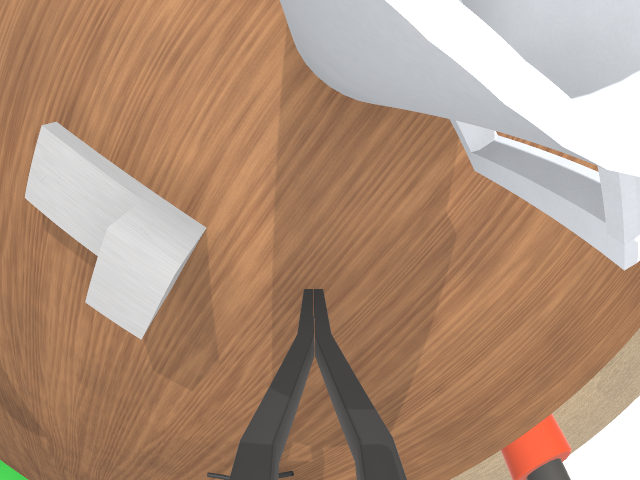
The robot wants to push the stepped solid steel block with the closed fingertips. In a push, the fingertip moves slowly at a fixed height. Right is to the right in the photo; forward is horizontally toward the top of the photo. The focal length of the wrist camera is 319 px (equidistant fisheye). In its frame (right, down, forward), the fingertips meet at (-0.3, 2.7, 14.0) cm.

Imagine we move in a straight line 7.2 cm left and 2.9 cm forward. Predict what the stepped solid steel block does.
It slides along with almost no turn.

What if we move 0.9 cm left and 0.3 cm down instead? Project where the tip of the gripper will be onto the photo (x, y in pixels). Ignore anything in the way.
(293, 296)

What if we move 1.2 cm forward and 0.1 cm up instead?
(313, 280)
